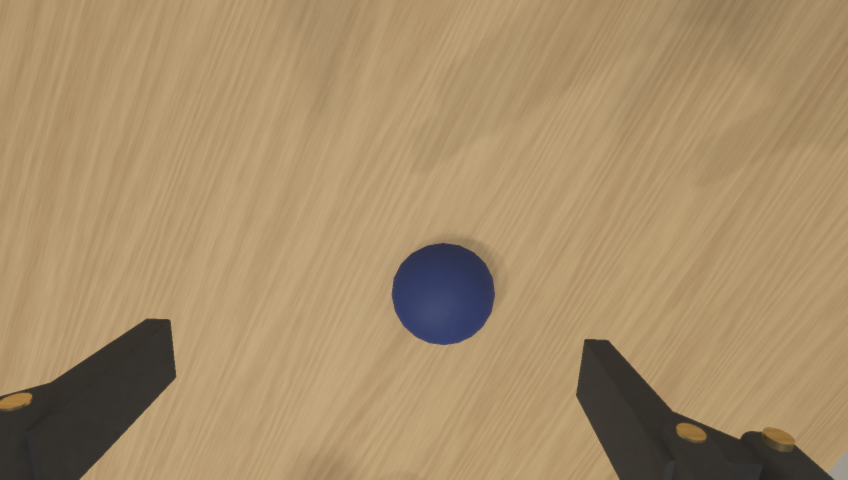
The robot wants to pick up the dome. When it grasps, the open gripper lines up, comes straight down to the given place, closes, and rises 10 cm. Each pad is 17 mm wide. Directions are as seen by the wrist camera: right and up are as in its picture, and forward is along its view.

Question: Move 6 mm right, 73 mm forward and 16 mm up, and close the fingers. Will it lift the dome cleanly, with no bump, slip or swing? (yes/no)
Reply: no
